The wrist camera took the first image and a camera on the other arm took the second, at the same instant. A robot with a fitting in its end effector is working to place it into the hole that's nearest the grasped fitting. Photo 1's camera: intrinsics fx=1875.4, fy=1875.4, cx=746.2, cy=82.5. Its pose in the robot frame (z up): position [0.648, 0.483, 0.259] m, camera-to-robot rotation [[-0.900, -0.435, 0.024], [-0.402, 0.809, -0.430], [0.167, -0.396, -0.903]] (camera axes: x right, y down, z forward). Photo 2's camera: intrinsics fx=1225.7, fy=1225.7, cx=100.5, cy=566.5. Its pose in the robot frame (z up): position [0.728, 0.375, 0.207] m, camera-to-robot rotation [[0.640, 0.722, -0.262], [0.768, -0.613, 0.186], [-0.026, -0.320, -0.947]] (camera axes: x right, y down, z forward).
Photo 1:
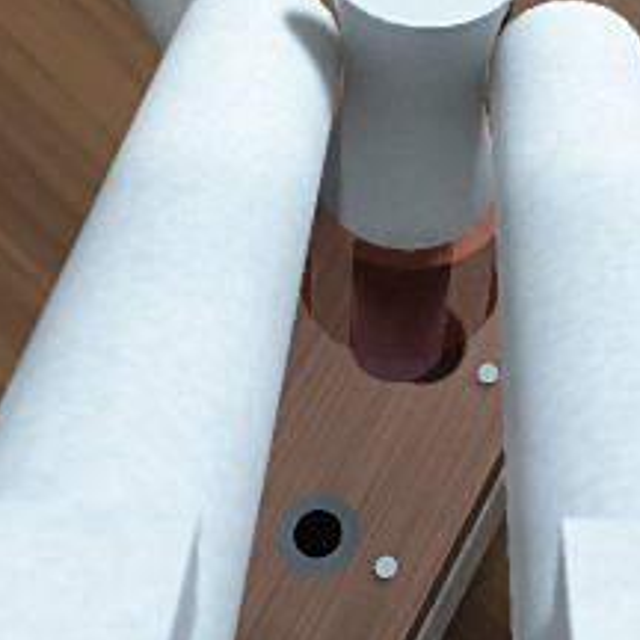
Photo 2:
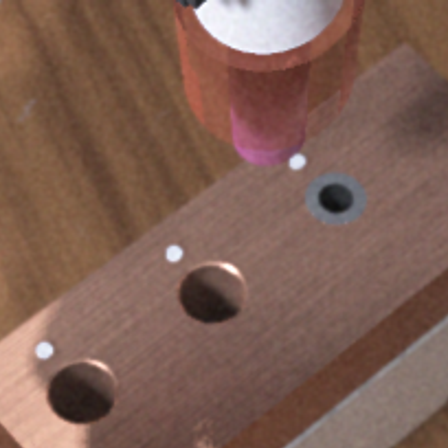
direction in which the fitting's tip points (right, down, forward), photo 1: [-0.18, 0.58, 0.79]
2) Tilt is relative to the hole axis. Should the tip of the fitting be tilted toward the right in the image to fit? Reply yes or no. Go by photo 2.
no
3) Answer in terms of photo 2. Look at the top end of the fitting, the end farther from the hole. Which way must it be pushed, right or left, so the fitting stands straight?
Right
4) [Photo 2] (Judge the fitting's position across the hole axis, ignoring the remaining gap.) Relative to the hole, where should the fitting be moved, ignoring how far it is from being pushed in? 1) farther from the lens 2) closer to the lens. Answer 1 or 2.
2
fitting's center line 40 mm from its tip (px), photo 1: [415, 78]
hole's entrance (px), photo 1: [422, 342]
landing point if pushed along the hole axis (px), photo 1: [396, 408]
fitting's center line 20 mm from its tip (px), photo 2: [268, 29]
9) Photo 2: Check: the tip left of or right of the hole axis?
right
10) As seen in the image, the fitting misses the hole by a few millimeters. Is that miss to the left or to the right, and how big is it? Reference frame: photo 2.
To the right, 4.1 mm
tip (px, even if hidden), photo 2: [269, 133]
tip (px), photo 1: [396, 343]
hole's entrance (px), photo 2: [212, 292]
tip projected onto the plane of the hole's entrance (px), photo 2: [249, 256]
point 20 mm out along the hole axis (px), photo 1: [425, 283]
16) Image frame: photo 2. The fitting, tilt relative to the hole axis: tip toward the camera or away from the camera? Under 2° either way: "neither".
away
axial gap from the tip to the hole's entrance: 23.9 mm
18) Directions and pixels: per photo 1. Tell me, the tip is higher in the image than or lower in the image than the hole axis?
lower
